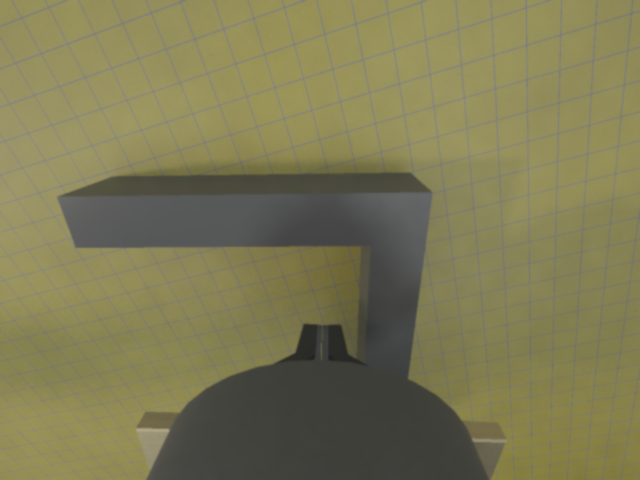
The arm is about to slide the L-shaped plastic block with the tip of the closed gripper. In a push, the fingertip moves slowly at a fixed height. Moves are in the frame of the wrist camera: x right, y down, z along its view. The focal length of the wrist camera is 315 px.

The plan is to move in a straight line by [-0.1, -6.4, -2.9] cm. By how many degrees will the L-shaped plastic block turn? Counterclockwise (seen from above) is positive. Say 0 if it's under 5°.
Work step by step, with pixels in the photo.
The push goes from [322, 336] to [319, 173].
In the photo, it goes mostly up.
The center of mass is at [322, 282]. Projected to the push's height, it's at [322, 289].
The push's line passes through the center of mass.
Pushing up, through the center of mass, slides it with almost no turn.
Answer: 0
